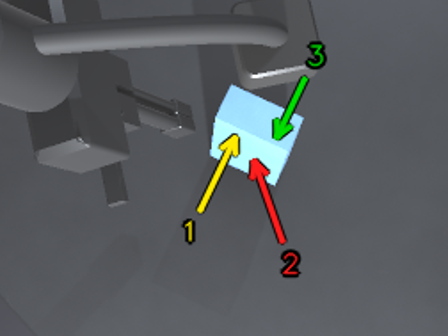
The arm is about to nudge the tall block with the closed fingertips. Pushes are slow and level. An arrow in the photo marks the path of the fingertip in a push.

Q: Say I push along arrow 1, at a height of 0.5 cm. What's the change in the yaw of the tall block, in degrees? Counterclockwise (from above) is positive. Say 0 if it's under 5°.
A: -47

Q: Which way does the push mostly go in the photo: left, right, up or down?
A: up
